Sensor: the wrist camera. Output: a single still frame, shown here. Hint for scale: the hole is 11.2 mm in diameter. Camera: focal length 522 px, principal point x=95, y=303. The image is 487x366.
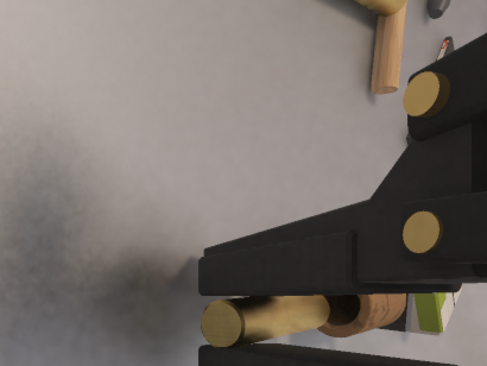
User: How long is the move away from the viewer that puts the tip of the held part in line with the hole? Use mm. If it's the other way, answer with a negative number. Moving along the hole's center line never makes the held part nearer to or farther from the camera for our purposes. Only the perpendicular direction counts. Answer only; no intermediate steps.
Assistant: -4.0

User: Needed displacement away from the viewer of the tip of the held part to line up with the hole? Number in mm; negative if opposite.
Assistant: -4.0

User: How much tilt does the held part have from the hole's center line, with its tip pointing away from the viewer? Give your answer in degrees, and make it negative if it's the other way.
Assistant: 5
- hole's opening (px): x=336, y=305
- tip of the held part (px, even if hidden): x=310, y=309
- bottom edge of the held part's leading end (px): x=314, y=326
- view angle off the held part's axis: 21°
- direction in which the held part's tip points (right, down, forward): [0.69, -0.06, 0.72]
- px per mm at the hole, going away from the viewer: 3.8
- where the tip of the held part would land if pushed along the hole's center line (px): x=322, y=307
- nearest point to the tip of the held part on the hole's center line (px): x=325, y=307
